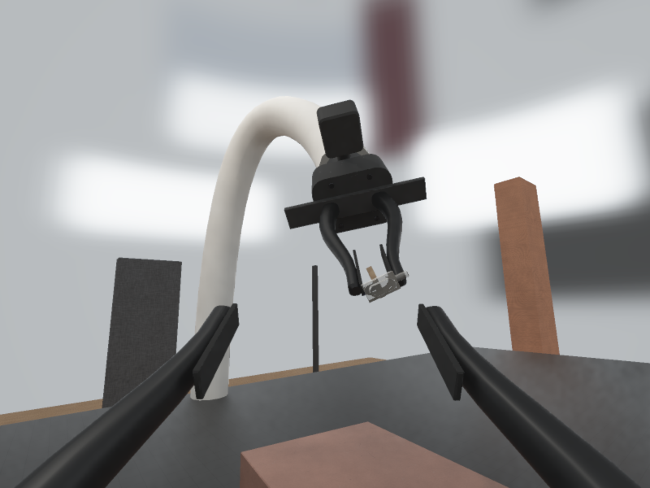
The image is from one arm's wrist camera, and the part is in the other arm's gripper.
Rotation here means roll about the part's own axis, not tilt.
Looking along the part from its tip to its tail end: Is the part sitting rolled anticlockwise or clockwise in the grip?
anticlockwise
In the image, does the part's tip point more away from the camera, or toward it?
toward
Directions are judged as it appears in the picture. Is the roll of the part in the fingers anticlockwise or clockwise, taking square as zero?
anticlockwise
